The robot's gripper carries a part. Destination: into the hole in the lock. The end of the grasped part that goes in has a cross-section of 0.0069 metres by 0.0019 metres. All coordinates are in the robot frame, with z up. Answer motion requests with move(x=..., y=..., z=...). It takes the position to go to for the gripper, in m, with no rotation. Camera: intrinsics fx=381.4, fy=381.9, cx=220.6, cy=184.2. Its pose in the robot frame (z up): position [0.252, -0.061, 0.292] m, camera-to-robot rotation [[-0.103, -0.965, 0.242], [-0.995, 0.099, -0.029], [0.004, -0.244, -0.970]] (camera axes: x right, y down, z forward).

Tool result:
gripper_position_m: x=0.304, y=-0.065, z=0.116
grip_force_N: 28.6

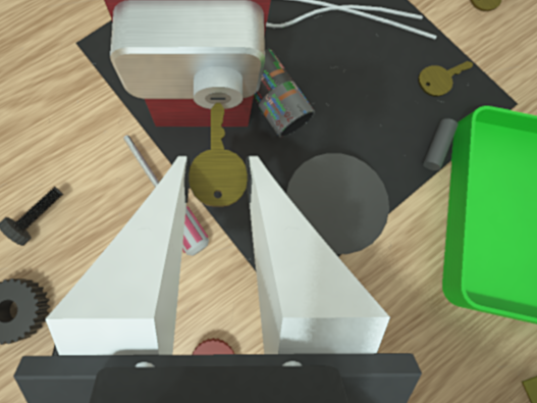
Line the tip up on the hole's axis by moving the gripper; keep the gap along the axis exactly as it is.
move(x=0.304, y=-0.065, z=0.116)

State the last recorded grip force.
28.6 N
